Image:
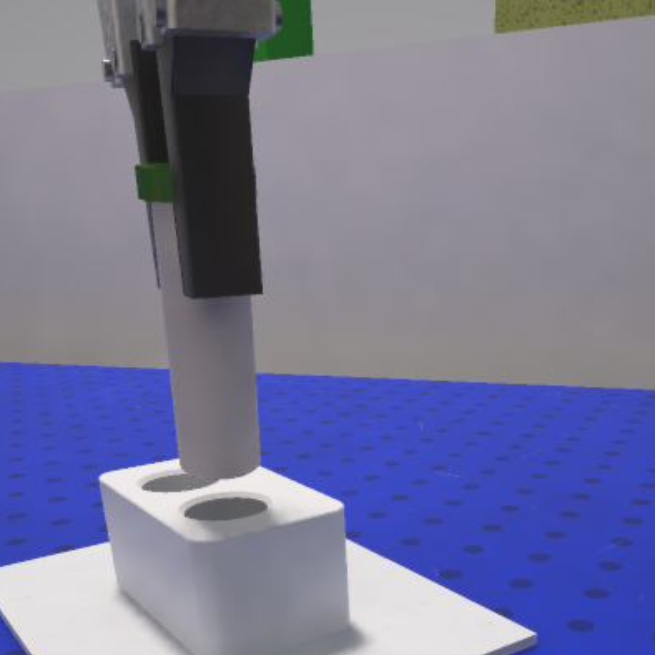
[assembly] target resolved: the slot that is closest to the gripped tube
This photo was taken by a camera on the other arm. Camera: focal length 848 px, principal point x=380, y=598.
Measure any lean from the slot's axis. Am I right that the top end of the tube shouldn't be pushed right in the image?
Yes

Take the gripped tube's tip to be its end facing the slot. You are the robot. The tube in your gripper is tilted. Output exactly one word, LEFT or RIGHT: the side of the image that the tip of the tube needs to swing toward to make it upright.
RIGHT

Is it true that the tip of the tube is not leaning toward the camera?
Yes
